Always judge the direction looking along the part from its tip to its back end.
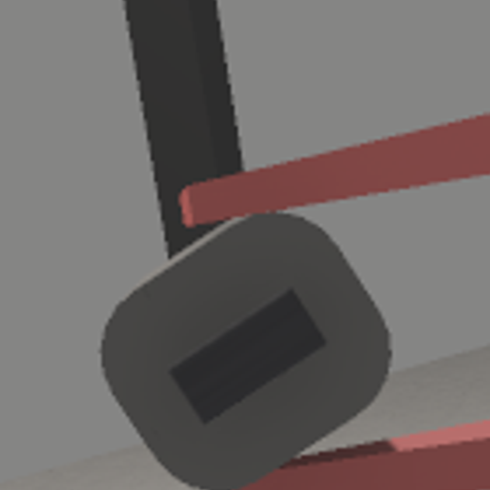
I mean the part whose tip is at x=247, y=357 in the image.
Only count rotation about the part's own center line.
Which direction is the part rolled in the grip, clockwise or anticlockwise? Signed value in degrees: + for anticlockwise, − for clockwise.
+24

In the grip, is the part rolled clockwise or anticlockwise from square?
Anticlockwise
